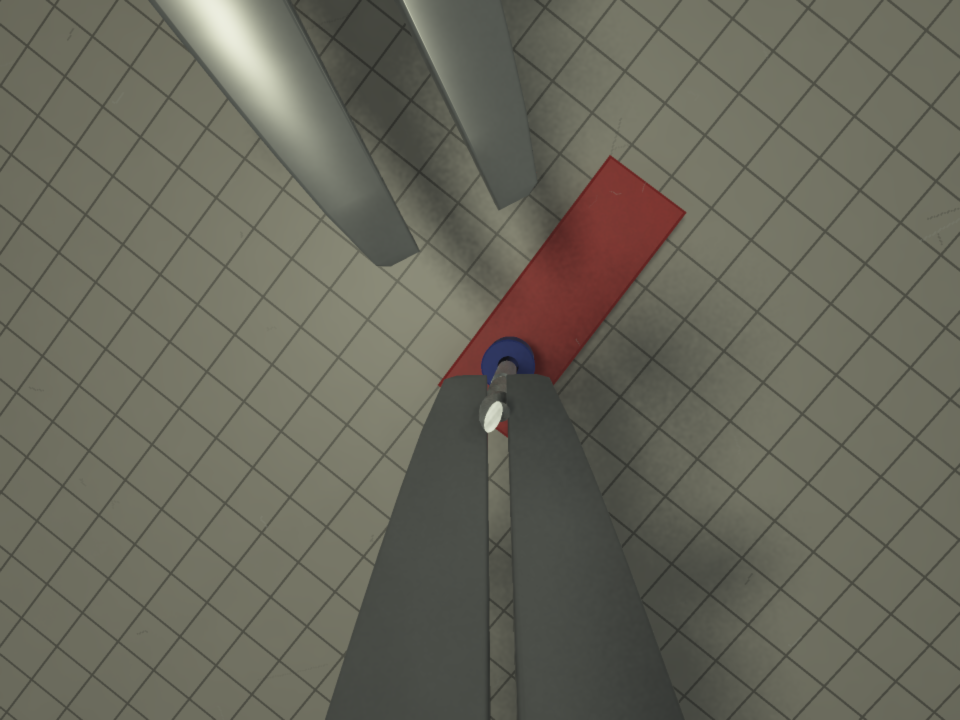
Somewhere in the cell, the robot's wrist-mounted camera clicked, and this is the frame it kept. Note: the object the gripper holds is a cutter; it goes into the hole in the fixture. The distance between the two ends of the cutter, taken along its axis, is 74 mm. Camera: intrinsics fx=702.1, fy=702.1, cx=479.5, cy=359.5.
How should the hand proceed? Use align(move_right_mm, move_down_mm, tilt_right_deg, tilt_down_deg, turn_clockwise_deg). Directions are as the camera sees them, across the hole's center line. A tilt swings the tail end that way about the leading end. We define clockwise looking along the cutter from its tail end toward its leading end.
align(-0.1, 0.0, 0, 0, 0)

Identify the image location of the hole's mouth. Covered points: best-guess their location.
(507, 366)

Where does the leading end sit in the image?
(507, 370)

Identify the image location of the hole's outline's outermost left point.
(497, 366)

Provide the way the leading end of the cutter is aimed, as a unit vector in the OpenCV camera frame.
[0.07, -0.08, 0.99]

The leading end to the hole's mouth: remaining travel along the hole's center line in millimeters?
Can't tell exactly from nearly end-on: probably 3 to 22 mm. A side view would settle it.

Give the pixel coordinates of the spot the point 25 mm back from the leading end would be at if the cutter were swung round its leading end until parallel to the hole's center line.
(503, 380)

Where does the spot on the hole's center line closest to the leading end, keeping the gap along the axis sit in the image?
(506, 370)

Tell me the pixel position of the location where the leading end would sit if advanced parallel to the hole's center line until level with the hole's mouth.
(508, 366)
